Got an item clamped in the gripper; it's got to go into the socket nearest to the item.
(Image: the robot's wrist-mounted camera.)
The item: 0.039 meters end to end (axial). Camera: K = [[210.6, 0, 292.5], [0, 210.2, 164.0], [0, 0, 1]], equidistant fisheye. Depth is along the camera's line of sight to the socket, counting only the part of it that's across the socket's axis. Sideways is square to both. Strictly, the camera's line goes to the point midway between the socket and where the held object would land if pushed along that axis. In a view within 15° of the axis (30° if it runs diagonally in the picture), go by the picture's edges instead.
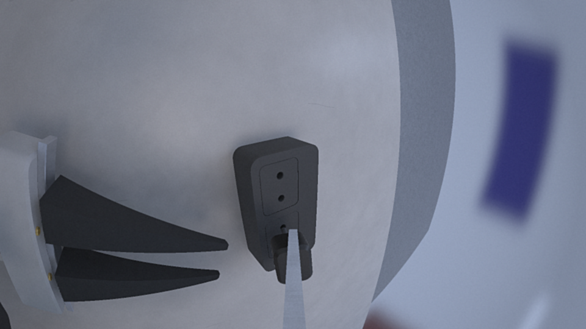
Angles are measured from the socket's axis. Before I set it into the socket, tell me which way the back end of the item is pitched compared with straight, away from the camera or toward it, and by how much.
Toward the camera by 22°
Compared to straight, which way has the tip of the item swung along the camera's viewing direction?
Away from the camera
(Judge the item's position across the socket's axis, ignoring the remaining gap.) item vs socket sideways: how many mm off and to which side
1.4 mm, left
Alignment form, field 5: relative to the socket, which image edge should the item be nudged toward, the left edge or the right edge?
Right edge
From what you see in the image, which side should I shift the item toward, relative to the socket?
The right
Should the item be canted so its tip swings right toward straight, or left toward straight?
Left
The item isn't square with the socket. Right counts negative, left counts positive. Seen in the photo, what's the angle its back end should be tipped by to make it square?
-15°
